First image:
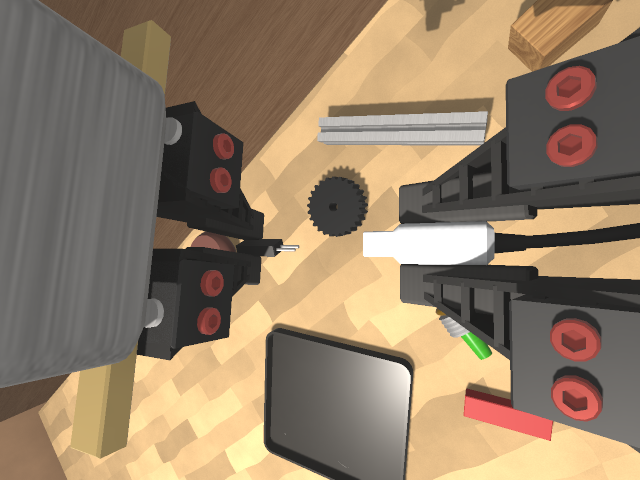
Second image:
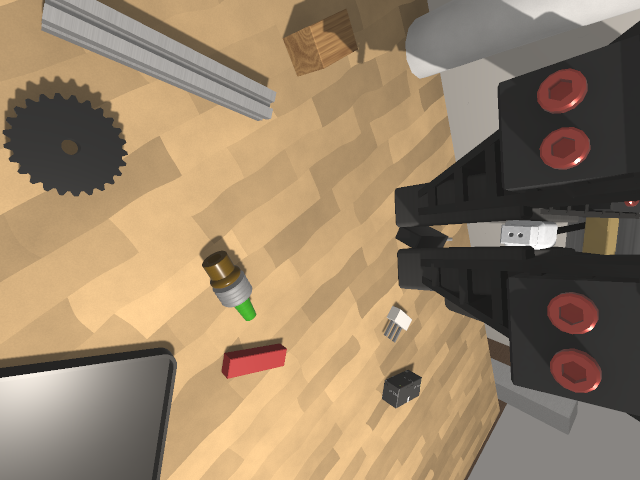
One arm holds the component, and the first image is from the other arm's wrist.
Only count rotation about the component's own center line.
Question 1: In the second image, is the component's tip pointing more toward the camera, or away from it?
Away
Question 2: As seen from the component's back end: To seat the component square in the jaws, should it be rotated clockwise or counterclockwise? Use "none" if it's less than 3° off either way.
Counterclockwise
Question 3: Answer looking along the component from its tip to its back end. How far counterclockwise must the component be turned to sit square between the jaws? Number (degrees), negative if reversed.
-29
